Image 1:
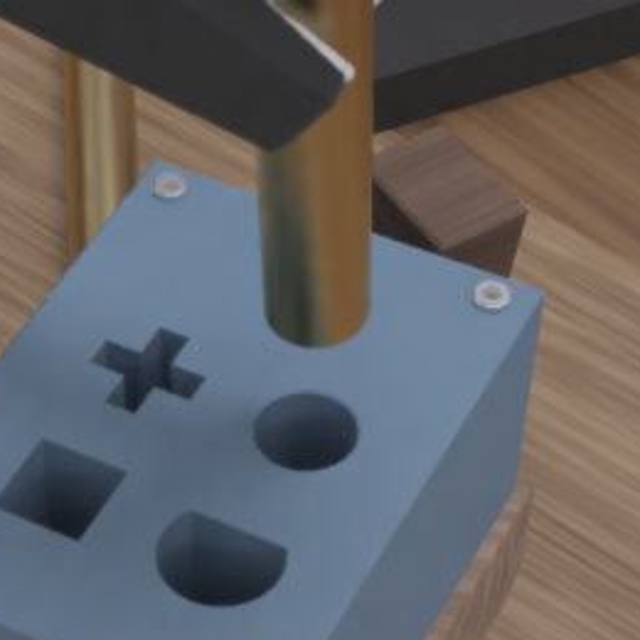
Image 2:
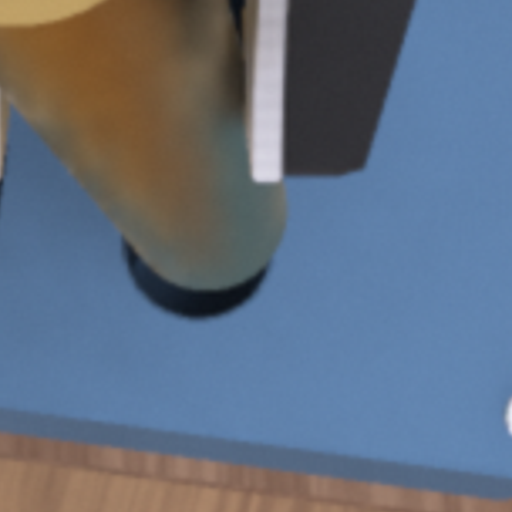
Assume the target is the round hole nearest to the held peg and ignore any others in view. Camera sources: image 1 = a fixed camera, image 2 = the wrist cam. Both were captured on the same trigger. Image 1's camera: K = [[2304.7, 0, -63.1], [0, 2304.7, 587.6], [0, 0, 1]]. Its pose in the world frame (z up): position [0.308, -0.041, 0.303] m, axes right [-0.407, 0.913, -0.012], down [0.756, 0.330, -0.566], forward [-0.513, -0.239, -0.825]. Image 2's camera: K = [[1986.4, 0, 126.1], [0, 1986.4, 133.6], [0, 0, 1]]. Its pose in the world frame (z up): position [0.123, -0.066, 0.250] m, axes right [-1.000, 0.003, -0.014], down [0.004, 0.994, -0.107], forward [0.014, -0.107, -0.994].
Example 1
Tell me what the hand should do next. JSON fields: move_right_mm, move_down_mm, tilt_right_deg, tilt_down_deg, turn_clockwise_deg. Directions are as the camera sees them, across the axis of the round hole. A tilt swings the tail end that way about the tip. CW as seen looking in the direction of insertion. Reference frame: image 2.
{"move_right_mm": 0.1, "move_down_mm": -0.9, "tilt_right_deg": 8, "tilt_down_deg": 0, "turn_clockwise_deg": 0}
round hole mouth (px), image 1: (305, 429)
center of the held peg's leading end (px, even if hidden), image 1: (317, 309)
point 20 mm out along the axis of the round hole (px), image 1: (309, 322)
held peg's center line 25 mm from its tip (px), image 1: (314, 175)
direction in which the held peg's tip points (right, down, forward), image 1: [0.16, 0.50, 0.85]
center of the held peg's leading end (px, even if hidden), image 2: (207, 211)
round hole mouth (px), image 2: (198, 244)
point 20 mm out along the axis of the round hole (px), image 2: (207, 206)
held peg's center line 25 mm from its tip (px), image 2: (173, 149)
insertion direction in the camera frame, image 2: [0.00, 0.21, 0.98]
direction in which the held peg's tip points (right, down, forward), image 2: [0.13, 0.21, 0.97]
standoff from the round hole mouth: 22.7 mm
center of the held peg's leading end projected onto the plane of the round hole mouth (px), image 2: (198, 253)
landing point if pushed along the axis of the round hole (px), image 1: (311, 431)

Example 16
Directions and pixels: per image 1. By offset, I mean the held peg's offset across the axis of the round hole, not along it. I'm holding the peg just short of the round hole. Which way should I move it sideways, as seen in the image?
Left.

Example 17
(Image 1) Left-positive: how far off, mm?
-0.8 mm
